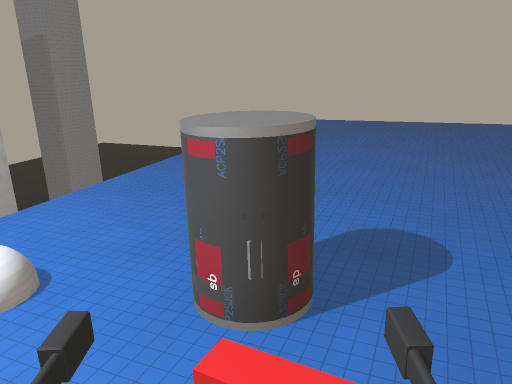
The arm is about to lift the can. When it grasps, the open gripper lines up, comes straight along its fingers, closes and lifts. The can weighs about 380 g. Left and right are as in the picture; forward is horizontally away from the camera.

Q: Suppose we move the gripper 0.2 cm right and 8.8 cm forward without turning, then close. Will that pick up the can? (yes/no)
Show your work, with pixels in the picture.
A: Open fingertips: [158, 226] and [339, 223]
Their height above the table: 5.5 cm
Way in: clear.
The fingers overlap it by 1.5 cm from their tips.
They meet a corner or a slope.
That's too steep for friction to hold.
Answer: no
